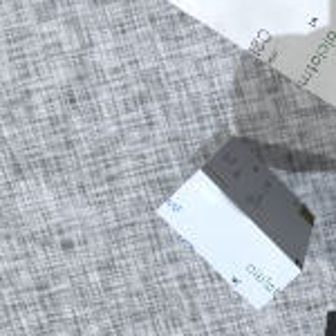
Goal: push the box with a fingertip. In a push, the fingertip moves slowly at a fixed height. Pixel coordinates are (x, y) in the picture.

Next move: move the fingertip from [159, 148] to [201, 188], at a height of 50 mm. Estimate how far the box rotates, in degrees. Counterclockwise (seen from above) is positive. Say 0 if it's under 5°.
0
